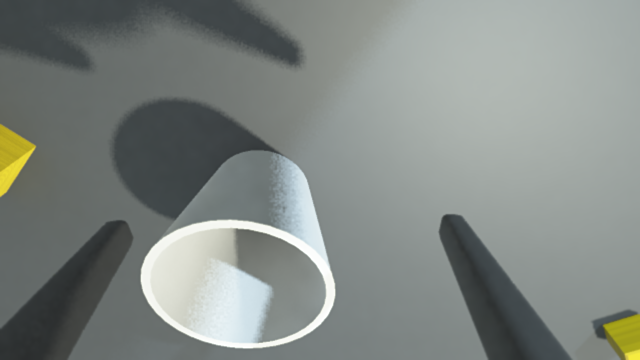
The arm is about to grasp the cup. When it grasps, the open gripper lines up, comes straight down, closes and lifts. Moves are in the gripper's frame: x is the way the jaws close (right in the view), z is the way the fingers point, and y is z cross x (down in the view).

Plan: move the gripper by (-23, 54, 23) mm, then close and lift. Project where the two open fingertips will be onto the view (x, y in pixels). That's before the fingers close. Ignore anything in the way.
(138, 291) and (347, 287)

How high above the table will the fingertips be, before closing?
70 mm

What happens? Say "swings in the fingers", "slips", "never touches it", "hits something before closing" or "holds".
holds
